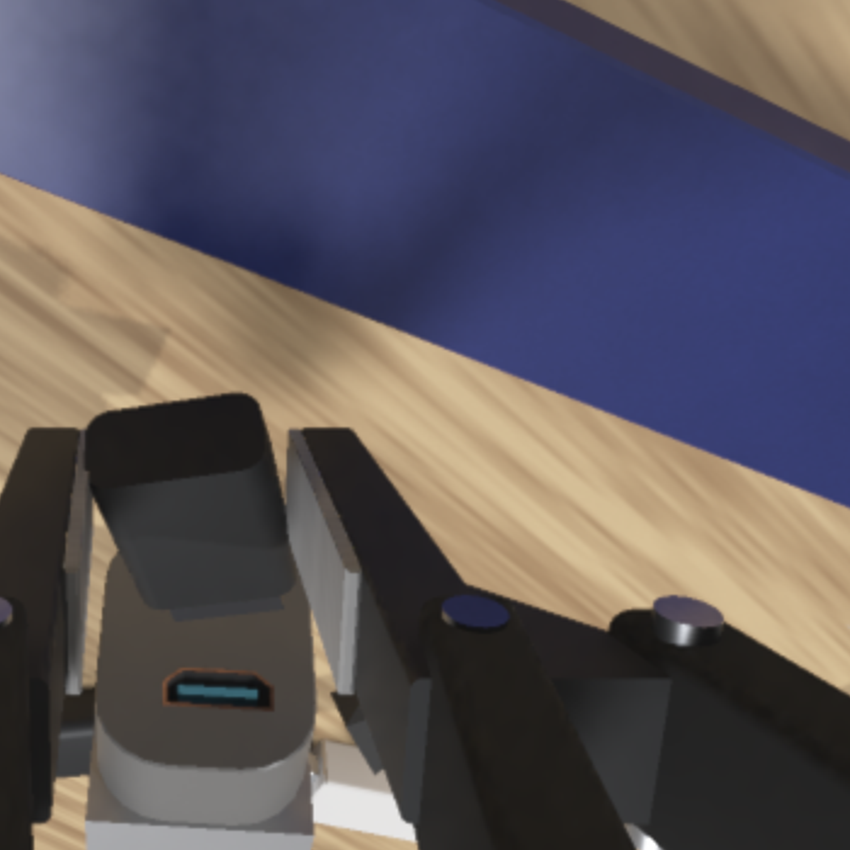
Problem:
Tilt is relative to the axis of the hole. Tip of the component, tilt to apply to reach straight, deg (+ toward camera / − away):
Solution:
11°
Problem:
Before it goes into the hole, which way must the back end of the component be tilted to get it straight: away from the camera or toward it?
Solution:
The back end must be tilted 11° away from the camera.
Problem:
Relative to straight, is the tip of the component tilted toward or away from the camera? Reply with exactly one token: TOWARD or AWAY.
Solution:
AWAY
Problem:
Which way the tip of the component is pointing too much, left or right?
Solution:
It points too much to the right.
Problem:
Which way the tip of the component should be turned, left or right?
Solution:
It should be turned to the left.
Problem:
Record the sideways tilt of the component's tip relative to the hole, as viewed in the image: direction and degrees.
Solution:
Right, 11°
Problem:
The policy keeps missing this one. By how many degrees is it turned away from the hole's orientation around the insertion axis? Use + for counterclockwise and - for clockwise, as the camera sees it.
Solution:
4°
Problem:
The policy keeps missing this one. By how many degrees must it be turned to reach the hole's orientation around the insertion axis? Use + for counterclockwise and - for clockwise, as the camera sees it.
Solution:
-4°
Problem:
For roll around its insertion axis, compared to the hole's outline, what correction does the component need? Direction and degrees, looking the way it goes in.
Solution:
Clockwise 4°
